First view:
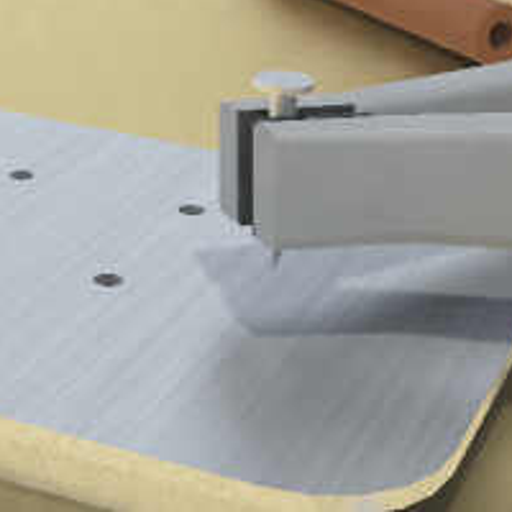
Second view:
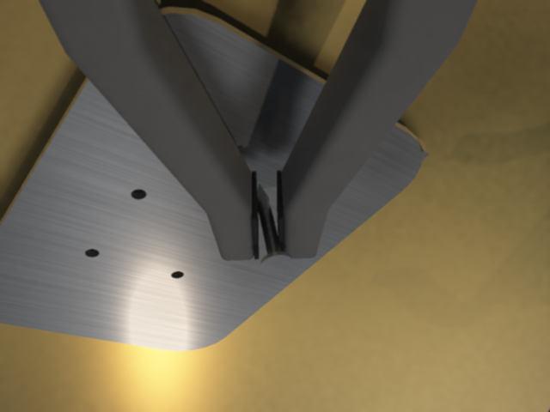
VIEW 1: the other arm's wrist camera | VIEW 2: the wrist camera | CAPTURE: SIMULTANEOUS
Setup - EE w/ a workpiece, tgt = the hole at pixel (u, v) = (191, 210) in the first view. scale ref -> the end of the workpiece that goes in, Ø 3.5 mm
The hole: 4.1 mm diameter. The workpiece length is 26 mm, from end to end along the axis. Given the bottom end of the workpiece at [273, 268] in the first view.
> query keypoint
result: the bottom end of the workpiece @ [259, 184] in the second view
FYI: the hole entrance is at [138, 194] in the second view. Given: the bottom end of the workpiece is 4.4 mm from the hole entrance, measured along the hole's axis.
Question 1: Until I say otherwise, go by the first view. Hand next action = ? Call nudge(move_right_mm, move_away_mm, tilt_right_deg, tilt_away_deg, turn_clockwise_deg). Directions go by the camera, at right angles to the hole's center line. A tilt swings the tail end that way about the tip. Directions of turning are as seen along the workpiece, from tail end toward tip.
nudge(-12.0, 30.3, 0, 0, 0)
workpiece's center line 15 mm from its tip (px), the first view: [279, 161]
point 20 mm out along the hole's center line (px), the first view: [198, 83]
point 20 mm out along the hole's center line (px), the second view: [140, 253]
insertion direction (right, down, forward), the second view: [-0.18, -0.75, 0.64]
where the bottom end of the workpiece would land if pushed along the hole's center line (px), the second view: [256, 173]
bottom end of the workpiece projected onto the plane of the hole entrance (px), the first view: [271, 299]

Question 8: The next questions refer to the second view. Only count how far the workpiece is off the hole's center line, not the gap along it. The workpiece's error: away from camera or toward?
Toward the camera.

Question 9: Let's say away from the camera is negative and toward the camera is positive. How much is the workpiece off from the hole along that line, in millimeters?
+3 mm
